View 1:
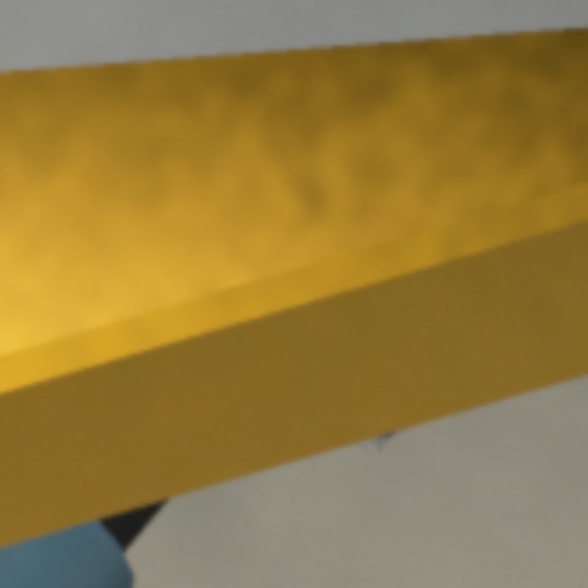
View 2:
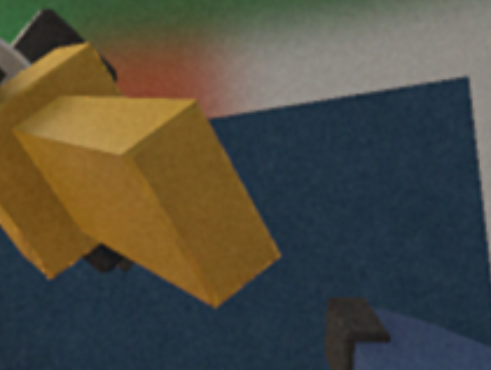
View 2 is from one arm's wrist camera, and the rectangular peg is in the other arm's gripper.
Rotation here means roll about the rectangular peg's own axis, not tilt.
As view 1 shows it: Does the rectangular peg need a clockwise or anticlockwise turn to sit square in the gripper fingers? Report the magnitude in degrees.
12° clockwise
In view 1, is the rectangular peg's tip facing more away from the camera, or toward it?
Away
